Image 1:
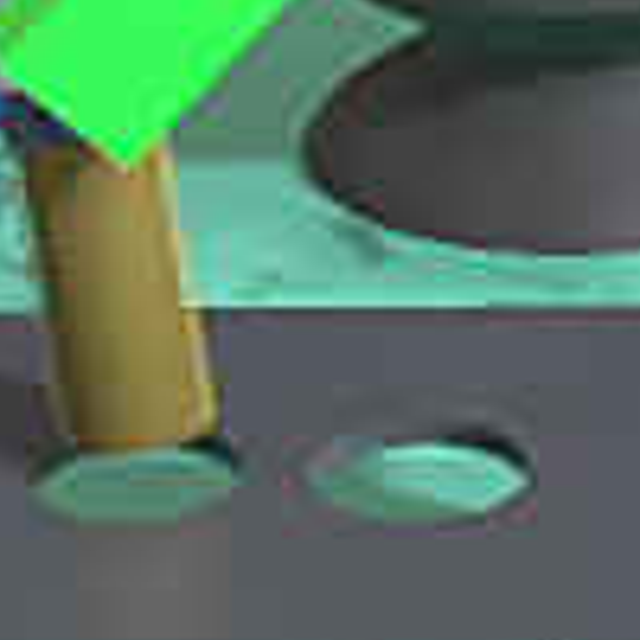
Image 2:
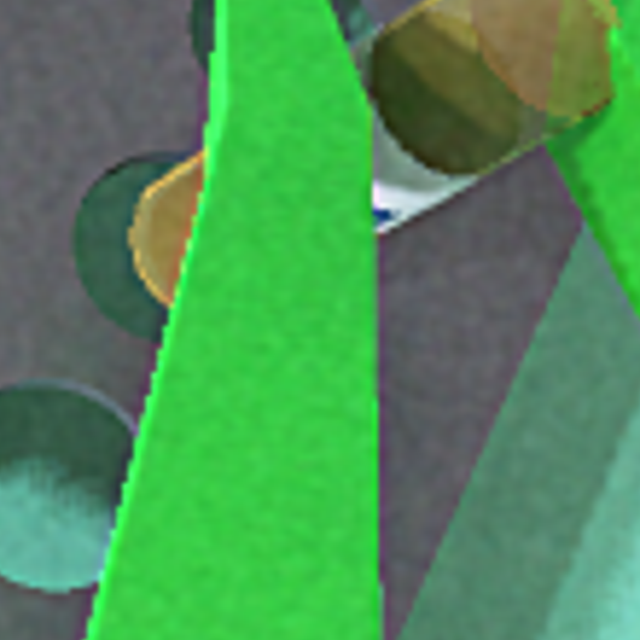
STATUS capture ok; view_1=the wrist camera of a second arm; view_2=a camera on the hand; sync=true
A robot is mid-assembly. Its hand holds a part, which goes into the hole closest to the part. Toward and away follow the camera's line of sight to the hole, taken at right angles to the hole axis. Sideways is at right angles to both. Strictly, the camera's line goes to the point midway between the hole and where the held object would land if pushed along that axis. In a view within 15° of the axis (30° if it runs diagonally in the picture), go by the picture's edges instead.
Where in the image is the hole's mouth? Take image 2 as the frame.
(174, 247)

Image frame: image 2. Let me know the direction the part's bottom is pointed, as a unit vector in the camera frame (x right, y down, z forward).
[-0.40, 0.39, 0.83]

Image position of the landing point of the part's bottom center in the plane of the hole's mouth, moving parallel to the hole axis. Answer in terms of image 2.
(188, 258)

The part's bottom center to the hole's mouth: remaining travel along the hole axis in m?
0.0015 m

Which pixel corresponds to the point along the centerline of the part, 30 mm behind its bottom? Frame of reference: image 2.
(484, 68)

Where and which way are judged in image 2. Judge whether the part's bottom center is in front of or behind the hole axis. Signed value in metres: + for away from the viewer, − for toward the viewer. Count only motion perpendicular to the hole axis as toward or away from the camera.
-0.0002

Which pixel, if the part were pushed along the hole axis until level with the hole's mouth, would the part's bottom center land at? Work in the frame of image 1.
(140, 461)

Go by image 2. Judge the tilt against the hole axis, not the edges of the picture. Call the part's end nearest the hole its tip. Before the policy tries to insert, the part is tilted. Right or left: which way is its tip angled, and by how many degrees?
Left, 16 degrees

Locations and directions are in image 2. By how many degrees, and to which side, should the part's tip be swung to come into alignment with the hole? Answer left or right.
16 degrees, right

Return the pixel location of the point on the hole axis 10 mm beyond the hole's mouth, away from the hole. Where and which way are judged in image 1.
(121, 313)

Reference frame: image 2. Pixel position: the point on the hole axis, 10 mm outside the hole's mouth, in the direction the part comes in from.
(206, 187)

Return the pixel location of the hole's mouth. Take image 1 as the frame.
(134, 470)

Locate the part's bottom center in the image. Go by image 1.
(138, 439)

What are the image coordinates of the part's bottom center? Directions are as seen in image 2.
(192, 250)

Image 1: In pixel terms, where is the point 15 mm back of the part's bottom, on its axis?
(92, 182)

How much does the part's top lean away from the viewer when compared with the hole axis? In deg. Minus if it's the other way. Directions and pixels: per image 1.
18

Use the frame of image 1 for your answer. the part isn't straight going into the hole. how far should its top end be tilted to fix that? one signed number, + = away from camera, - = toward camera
-18°
